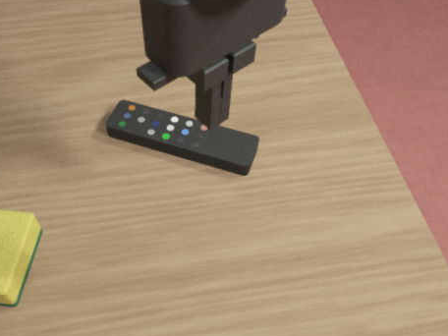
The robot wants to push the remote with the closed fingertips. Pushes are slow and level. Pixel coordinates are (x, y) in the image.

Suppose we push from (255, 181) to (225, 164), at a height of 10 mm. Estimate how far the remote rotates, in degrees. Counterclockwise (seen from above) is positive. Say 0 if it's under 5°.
0
